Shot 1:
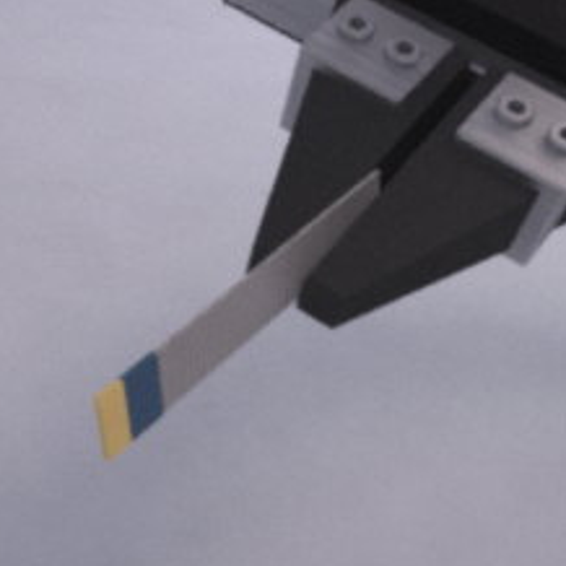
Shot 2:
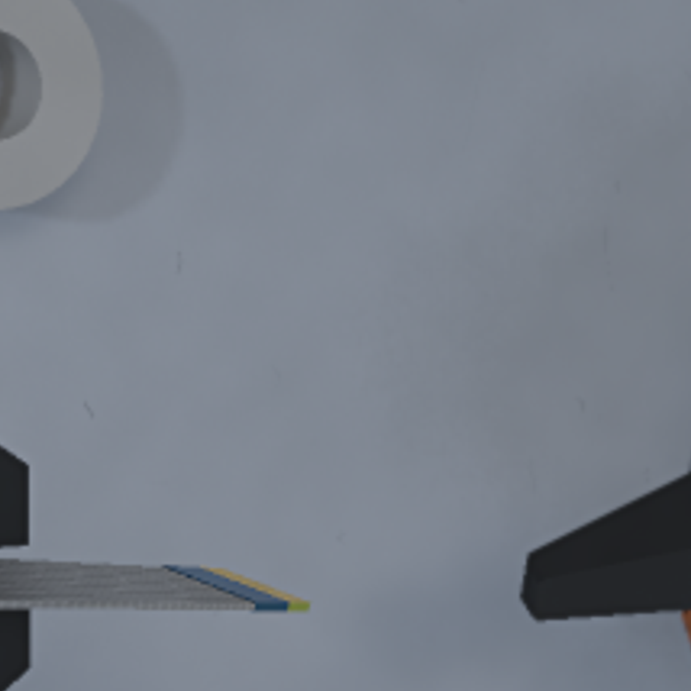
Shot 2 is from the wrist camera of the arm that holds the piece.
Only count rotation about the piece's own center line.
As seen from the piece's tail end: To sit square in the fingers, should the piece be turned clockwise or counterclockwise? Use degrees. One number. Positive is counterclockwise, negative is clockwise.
+17
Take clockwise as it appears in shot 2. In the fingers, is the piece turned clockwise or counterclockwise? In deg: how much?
17° clockwise
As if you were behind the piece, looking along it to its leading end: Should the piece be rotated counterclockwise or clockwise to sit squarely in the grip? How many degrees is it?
17° counterclockwise
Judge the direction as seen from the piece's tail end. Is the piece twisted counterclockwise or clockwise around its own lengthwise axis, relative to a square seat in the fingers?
Clockwise
